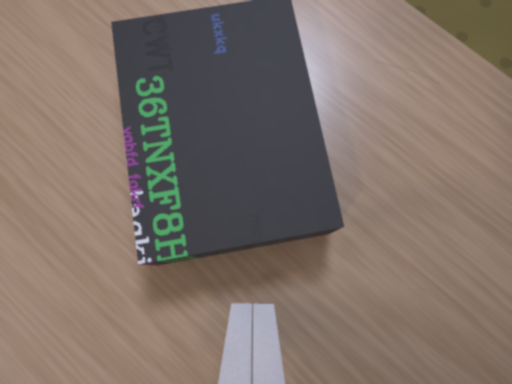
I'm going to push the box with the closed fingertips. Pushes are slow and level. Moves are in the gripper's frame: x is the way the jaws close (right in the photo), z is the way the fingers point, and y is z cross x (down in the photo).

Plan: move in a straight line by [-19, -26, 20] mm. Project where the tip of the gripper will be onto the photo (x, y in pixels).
[199, 223]

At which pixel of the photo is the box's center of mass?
[223, 131]

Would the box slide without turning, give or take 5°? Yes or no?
No
